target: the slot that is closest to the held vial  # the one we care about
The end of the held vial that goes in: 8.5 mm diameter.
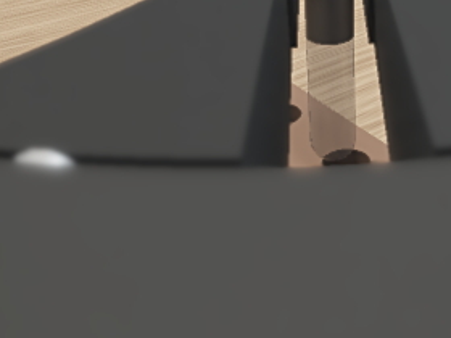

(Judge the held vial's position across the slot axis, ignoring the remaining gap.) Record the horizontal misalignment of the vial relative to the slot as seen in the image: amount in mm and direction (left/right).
2.4 mm left
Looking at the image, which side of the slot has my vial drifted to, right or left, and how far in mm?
Left, 2.4 mm
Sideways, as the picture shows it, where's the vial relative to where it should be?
Too far left
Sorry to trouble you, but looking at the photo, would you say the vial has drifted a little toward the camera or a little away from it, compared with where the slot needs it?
toward
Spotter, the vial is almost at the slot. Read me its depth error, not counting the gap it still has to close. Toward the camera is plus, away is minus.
+1.8 mm
